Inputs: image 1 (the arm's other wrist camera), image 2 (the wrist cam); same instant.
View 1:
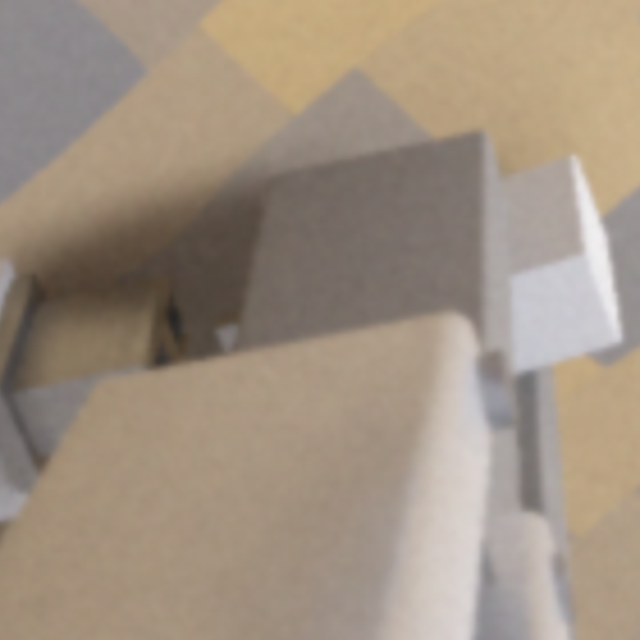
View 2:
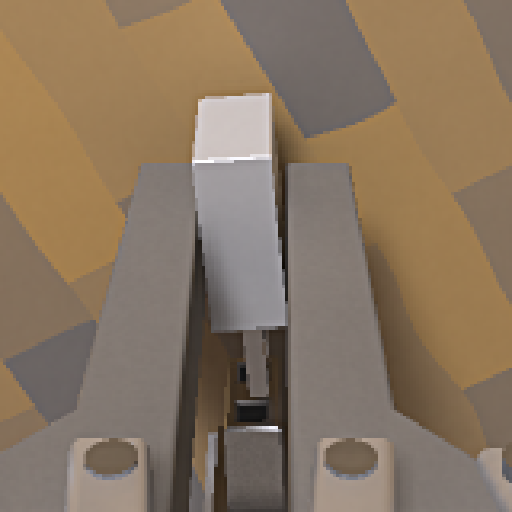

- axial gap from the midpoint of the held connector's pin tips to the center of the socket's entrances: 4.1 mm
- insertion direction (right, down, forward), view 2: [0.03, 0.94, 0.33]
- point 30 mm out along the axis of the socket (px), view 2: [243, 182]
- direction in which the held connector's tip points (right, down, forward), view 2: [0.09, 0.94, 0.32]
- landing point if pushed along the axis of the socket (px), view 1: [173, 368]
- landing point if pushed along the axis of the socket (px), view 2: [260, 397]
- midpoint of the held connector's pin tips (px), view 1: [217, 358]
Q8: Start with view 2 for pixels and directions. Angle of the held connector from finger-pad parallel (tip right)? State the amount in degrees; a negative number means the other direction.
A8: 5
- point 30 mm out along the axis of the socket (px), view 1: [504, 270]
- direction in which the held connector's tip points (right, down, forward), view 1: [-0.95, 0.31, 0.09]
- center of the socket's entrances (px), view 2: [252, 390]
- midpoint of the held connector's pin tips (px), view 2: [259, 370]
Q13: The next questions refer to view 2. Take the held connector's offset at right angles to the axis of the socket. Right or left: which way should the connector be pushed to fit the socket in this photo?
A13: It should be pushed to the left.
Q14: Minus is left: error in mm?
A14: 1.0 mm
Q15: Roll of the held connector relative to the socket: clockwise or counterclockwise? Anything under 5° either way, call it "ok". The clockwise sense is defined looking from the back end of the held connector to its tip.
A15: ok
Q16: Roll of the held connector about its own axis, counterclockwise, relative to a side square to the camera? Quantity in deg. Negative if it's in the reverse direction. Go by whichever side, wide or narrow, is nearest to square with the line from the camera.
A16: -4
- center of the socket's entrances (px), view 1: [171, 348]
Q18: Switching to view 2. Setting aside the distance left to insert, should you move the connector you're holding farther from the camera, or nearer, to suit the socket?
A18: Farther
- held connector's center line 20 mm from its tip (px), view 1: [436, 294]
